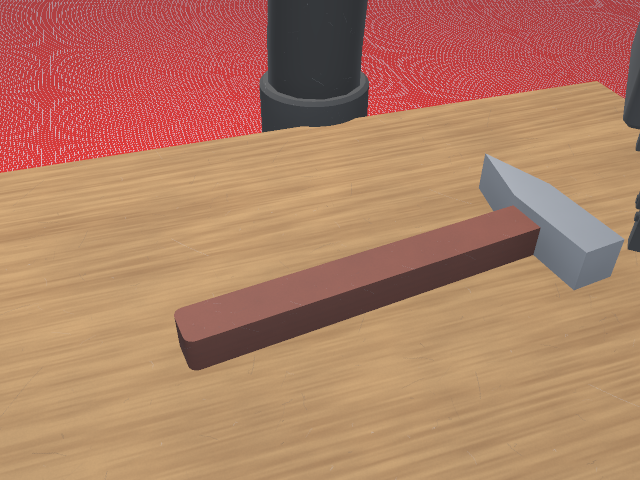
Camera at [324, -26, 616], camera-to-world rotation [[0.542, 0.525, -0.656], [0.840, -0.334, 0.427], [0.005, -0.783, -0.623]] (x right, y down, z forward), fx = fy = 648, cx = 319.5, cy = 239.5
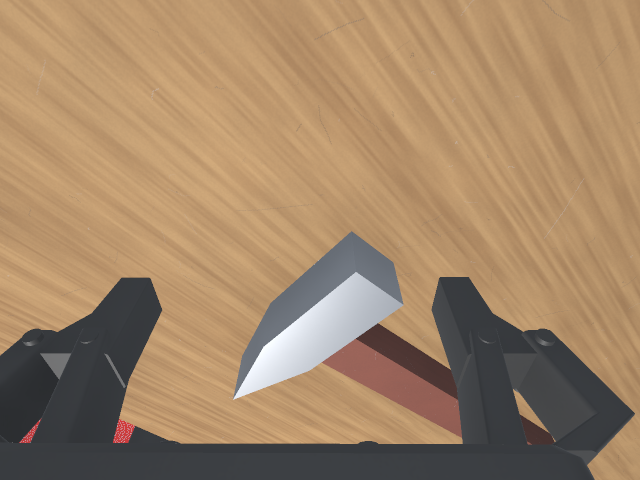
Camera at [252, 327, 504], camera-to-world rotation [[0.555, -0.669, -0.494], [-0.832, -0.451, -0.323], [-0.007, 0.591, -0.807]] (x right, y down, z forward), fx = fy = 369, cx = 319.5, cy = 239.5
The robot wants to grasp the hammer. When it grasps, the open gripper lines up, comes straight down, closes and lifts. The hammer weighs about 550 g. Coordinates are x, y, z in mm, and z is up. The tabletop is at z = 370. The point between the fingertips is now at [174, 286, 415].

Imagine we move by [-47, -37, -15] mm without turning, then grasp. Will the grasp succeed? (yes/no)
no

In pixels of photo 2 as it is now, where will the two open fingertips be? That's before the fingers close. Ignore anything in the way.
[212, 363] and [413, 363]

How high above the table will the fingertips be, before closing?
30 mm

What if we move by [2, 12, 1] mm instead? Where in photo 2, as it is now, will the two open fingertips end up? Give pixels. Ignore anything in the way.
[122, 279] and [414, 278]

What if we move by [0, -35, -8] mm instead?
[253, 316] and [497, 316]
